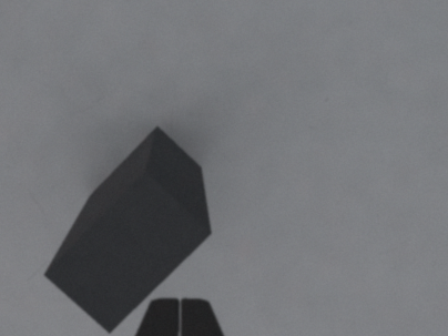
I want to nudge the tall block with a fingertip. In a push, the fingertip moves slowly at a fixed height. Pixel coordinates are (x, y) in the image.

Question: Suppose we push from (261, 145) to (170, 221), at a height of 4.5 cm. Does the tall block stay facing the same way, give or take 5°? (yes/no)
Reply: no
